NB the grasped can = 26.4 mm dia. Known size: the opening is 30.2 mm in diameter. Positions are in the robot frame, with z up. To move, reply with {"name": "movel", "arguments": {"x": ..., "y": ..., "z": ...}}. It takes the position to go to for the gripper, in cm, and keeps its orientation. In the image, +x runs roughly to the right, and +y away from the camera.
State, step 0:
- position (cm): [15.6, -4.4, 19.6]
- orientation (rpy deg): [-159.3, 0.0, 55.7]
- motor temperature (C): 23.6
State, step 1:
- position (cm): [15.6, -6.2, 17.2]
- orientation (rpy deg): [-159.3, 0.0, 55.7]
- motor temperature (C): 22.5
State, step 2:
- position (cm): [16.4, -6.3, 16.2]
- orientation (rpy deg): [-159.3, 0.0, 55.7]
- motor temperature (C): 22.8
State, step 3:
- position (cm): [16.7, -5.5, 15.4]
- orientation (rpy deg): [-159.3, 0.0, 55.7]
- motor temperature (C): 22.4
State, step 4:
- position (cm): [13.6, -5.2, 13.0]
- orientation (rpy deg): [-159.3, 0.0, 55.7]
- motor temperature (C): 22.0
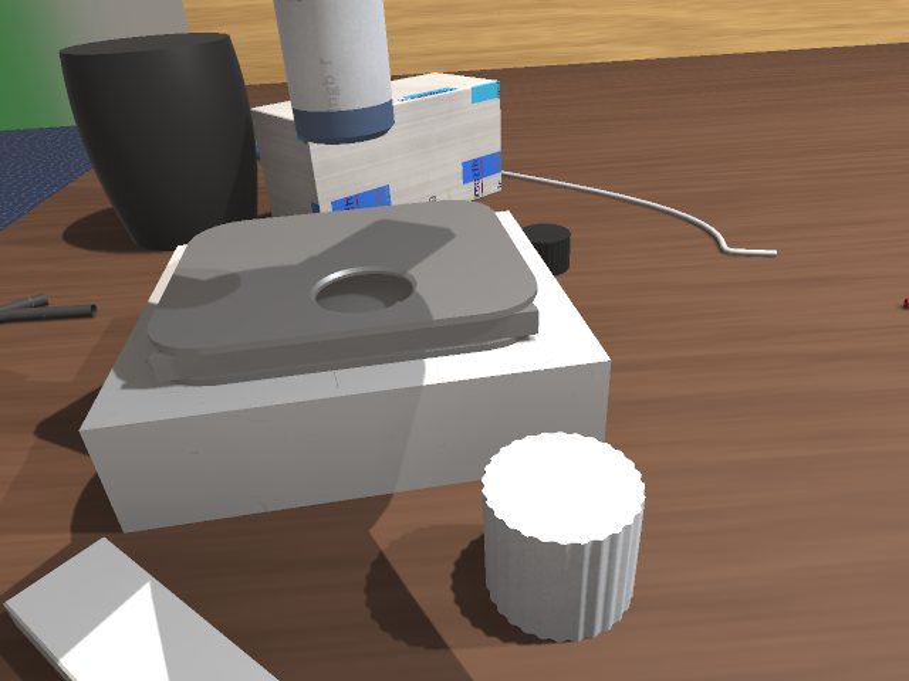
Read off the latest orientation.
[-159.3, 0.0, 55.7]

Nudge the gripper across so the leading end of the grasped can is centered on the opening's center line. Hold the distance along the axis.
{"name": "movel", "arguments": {"x": 13.5, "y": -5.1, "z": 13.0}}
